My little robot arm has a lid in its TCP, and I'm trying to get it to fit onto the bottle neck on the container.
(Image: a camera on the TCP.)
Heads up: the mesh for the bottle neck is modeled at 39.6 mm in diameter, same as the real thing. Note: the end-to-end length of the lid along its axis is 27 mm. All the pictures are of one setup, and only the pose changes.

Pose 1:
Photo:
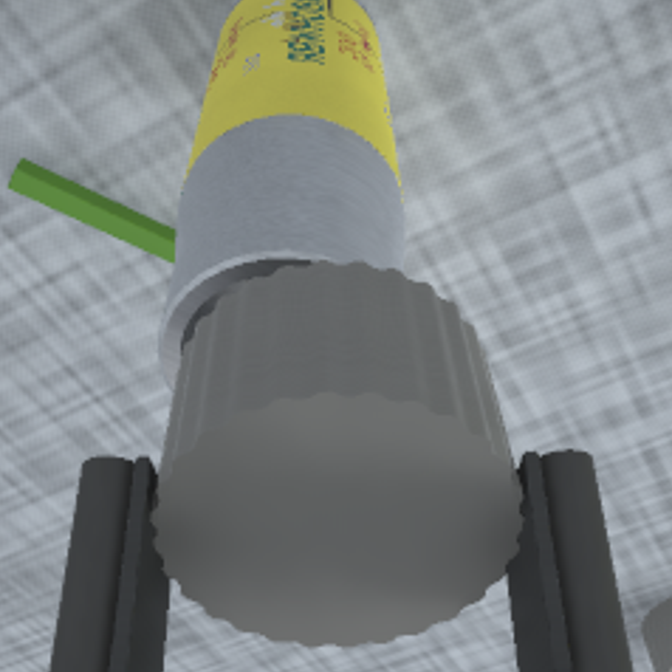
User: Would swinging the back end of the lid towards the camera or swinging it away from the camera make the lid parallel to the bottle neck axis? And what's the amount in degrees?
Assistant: Away, 2 degrees
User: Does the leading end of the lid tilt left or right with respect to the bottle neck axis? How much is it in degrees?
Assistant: Left, 1 degree
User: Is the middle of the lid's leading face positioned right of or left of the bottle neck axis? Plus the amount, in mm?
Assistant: Right, 7.2 mm
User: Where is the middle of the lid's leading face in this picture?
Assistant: (333, 391)
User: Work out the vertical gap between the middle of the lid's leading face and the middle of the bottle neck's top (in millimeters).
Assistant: 7.7 mm

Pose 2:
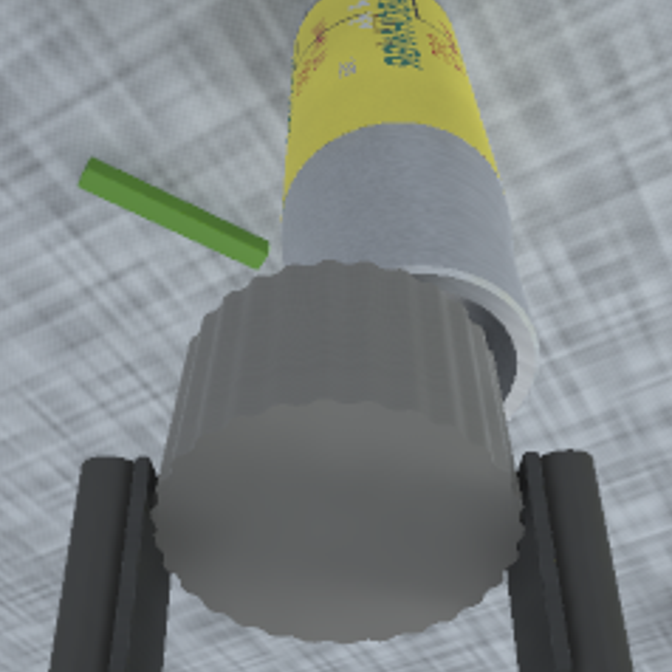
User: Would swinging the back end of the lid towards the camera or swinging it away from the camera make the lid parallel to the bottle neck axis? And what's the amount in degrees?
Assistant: Away, 1 degree
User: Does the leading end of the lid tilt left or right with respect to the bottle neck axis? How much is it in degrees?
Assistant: Right, 1 degree
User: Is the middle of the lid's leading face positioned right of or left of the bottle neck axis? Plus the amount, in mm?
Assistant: Left, 10.9 mm
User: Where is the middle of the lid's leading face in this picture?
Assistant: (339, 388)
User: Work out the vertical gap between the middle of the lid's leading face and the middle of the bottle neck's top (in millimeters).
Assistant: 6.1 mm

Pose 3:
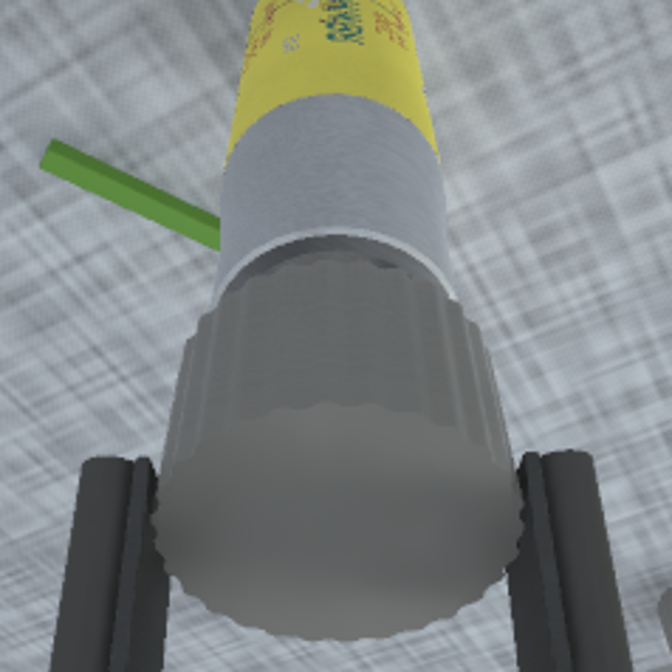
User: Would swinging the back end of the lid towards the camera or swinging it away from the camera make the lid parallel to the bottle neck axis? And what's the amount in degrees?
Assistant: 0 degrees
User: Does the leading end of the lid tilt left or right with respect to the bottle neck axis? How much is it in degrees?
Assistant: 0 degrees
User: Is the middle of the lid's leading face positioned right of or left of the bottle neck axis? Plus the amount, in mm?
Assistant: 0.0 mm
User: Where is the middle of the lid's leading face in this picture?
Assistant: (335, 386)
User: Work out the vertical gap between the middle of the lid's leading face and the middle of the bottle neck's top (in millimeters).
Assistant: 11.7 mm

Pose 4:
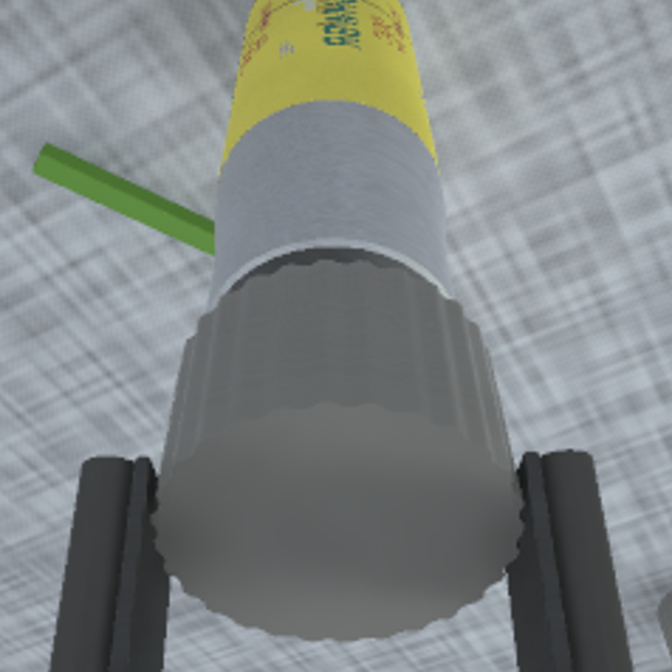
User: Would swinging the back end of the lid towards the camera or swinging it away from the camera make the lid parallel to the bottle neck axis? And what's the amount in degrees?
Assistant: 0 degrees
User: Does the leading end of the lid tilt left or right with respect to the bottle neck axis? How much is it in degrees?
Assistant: 0 degrees
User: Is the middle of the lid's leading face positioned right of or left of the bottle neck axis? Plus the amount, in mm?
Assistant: Right, 0.4 mm
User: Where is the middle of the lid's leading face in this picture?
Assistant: (335, 386)
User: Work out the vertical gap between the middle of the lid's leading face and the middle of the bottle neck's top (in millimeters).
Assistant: 8.0 mm

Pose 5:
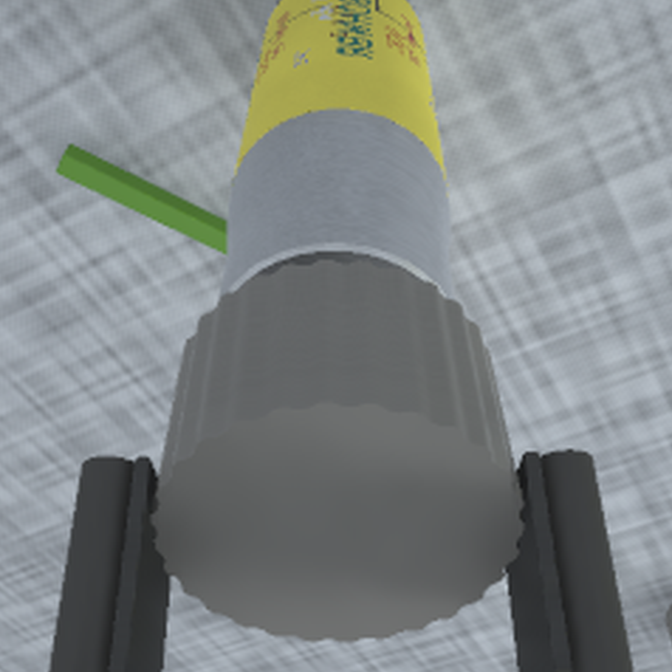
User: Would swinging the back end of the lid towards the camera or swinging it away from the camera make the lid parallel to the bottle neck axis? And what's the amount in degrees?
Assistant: 0 degrees
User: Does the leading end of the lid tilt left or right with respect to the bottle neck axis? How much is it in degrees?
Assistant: Left, 2 degrees
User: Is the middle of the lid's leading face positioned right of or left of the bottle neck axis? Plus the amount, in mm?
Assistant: Right, 0.2 mm
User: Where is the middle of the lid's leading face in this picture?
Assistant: (335, 386)
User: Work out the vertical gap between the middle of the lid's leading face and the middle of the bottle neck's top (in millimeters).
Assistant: 12.6 mm

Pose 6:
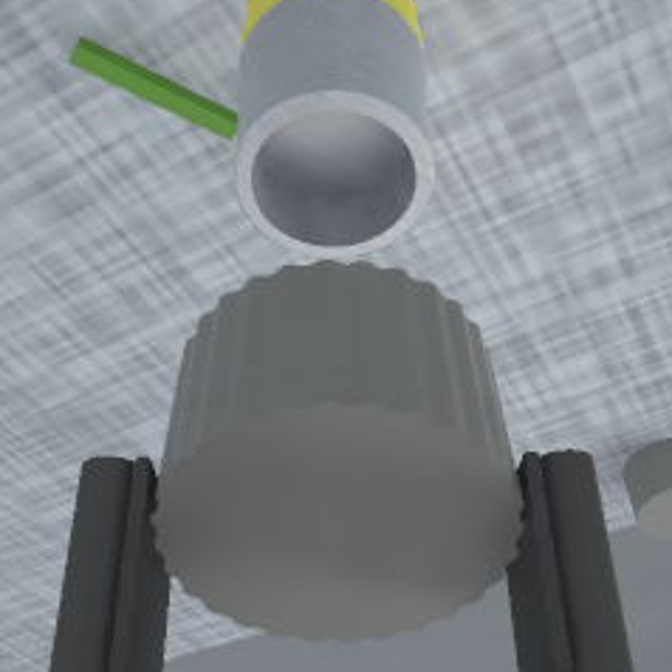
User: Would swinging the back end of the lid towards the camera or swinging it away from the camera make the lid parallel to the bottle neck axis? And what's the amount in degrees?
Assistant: Away, 5 degrees
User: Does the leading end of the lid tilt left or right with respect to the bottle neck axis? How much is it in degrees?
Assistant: 0 degrees
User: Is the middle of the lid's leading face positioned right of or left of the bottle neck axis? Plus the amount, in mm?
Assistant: Left, 0.2 mm
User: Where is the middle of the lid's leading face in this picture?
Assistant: (335, 386)
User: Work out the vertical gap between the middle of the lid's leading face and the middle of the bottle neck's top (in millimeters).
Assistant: 56.5 mm

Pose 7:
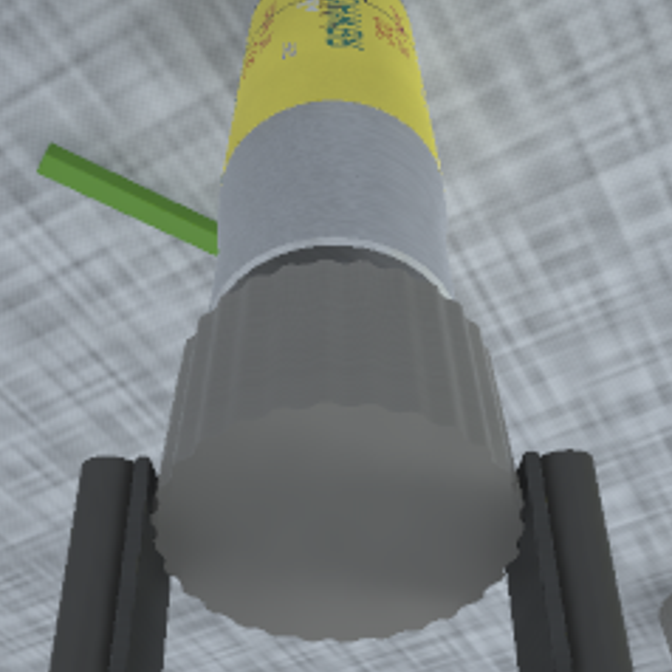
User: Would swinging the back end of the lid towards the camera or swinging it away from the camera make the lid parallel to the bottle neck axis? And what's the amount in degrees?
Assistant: 0 degrees
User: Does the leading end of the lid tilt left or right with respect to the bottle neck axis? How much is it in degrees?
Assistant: 0 degrees
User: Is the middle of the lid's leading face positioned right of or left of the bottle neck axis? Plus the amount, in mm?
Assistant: Right, 0.3 mm
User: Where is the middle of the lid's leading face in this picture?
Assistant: (335, 386)
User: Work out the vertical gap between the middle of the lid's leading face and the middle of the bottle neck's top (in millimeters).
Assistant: 9.2 mm

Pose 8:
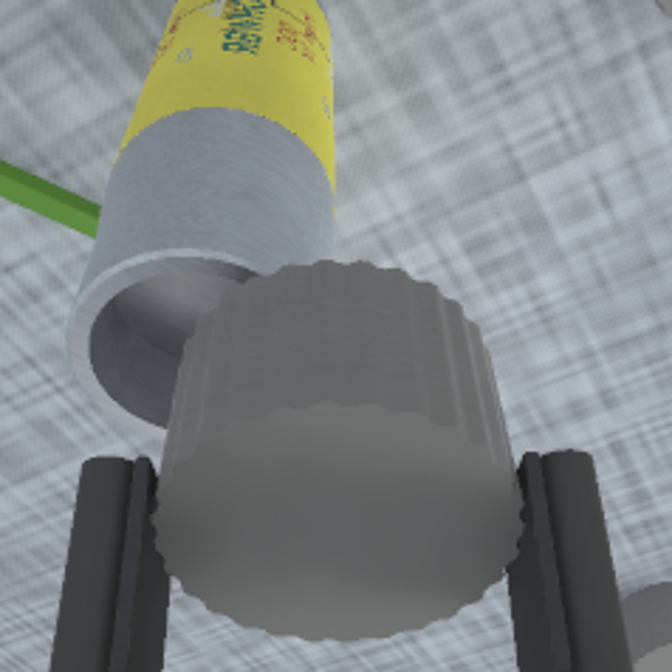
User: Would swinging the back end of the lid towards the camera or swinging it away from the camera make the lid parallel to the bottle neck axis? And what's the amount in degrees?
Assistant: 0 degrees
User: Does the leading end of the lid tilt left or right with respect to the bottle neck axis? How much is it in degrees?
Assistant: 0 degrees
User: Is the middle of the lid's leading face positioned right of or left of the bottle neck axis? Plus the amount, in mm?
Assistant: Right, 21.0 mm
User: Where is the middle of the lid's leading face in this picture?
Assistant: (335, 386)
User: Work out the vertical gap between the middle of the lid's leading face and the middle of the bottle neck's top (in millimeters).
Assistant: 6.0 mm
